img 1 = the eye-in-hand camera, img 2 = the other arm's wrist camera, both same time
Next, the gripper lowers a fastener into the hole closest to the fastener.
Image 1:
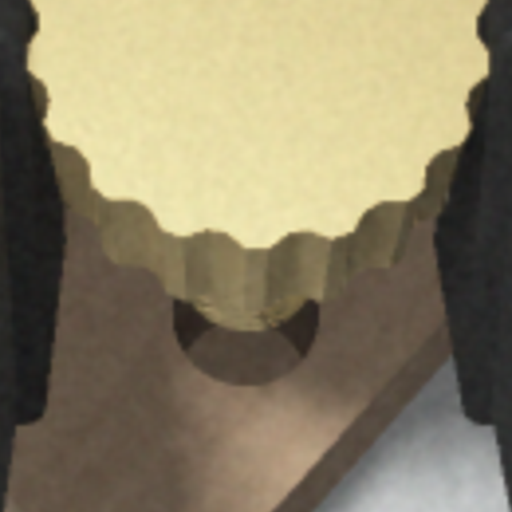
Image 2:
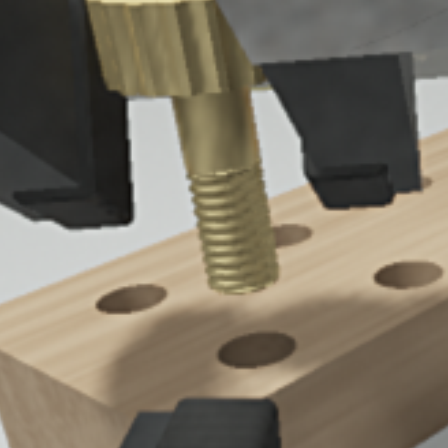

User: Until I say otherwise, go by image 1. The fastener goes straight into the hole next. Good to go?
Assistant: Yes. It's lined up and straight, so guide it straight in.
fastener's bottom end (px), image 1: (247, 265)
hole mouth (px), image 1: (245, 313)
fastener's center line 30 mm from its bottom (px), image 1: (255, 86)
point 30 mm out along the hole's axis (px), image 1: (252, 159)
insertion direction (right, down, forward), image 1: [0.00, 0.50, 0.87]
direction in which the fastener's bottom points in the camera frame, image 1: [0.00, 0.50, 0.87]
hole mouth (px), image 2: (256, 349)
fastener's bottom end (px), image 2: (244, 280)
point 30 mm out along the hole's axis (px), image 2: (218, 134)
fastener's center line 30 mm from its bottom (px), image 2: (202, 49)
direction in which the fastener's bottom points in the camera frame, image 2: [0.07, 0.86, 0.51]
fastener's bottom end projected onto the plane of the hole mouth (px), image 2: (257, 348)
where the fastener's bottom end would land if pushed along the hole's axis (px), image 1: (245, 310)
